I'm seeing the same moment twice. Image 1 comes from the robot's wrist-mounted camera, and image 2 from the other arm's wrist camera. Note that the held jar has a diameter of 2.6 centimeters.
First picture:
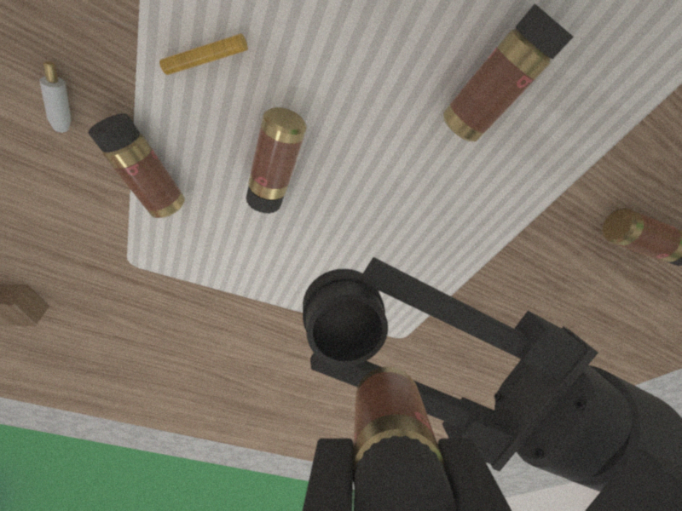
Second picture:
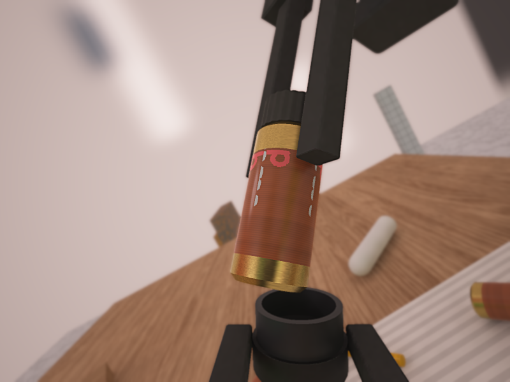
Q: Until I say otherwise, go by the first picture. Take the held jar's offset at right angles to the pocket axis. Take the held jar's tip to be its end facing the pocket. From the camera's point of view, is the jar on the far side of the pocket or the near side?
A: The far side
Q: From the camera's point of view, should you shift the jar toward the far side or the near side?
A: The near side
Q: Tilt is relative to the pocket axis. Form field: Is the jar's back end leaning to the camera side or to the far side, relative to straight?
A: The back end leans 19° to the camera side.
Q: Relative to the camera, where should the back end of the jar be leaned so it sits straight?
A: Away from the camera
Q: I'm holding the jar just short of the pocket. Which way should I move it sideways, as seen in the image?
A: Left.
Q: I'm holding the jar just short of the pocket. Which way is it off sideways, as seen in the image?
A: Right.
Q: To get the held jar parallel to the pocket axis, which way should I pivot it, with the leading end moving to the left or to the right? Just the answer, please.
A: Left
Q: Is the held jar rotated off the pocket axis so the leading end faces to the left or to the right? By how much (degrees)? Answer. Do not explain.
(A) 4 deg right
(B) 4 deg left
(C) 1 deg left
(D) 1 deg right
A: A
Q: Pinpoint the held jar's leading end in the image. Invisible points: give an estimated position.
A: [387, 396]
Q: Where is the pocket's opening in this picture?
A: [347, 331]
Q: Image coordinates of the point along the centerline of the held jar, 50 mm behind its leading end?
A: [398, 469]
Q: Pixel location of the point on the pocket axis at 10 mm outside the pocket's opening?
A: [350, 344]
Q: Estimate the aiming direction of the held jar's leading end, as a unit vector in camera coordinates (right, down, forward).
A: [0.04, -0.02, 1.00]
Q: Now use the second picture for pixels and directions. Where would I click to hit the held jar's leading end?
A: [267, 285]
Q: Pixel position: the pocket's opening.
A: [298, 302]
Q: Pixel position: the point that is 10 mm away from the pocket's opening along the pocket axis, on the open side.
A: [297, 278]
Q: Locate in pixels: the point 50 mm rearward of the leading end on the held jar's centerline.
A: [289, 147]
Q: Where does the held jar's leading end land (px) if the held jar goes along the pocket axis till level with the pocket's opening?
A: [268, 333]
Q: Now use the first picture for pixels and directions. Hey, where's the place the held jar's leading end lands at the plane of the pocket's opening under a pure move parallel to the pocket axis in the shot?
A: [379, 371]
